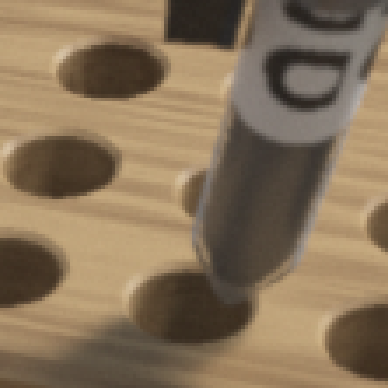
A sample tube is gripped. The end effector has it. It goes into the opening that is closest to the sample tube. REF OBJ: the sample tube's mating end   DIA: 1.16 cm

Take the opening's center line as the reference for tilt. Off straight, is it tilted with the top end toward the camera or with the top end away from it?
Top toward
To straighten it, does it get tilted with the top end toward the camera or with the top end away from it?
Top away
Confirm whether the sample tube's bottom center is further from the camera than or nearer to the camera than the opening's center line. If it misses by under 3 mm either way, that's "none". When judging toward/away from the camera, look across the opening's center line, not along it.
none
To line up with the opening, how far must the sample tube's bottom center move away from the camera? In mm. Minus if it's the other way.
-0.9
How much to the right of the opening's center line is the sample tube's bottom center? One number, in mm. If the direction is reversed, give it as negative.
4.2
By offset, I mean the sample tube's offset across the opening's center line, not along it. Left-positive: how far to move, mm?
4.2 mm
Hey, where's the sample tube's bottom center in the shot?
(230, 293)
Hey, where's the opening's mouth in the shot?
(190, 301)
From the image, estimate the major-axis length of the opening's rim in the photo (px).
123 px
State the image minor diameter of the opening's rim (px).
74 px
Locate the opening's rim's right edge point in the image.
(252, 305)
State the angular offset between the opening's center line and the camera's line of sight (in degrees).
54°
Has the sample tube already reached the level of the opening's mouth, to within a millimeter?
Yes
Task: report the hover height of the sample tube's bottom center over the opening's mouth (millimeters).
0.7 mm
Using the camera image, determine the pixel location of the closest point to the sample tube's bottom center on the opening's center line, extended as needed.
(190, 295)
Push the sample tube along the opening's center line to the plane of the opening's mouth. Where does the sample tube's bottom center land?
(230, 298)
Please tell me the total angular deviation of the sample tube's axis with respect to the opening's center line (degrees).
22°
